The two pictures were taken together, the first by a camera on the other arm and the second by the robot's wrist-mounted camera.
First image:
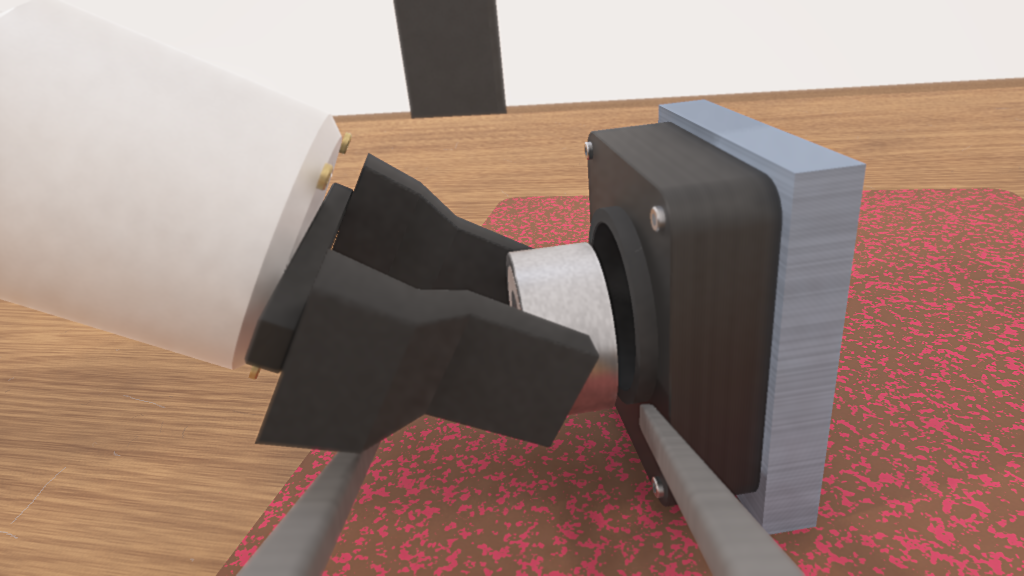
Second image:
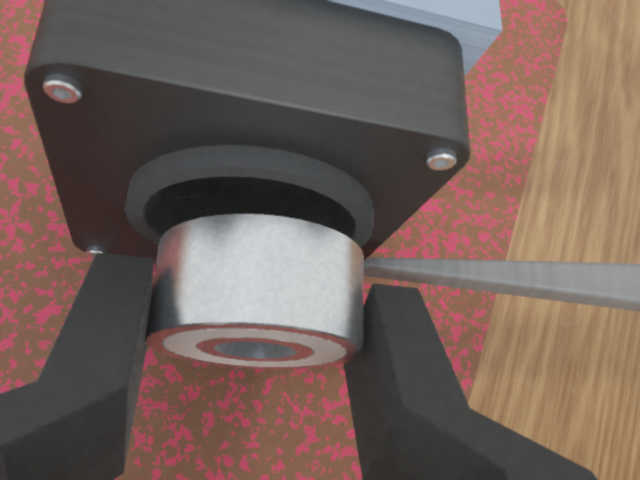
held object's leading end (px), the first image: (595, 325)
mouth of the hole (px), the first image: (610, 306)
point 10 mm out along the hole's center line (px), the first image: (570, 311)
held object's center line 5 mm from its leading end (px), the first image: (575, 328)
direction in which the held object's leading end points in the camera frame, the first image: [0.99, -0.14, 0.07]
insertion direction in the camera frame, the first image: [0.99, -0.14, 0.07]
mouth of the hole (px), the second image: (251, 227)
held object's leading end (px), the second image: (262, 257)
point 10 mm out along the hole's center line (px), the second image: (247, 275)
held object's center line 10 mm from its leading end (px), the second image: (259, 305)
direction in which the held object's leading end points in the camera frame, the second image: [0.03, -0.92, 0.38]
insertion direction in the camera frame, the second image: [0.03, -0.92, 0.38]
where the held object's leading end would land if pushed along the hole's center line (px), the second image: (264, 235)
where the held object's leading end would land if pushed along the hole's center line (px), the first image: (614, 322)

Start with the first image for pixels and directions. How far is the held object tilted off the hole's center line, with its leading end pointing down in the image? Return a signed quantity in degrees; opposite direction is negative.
0

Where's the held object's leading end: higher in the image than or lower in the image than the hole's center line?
lower

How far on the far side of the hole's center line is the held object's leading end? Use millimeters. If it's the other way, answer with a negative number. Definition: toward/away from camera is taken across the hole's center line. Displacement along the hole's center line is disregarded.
-1.4

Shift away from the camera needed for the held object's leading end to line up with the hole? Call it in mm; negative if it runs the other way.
1.4
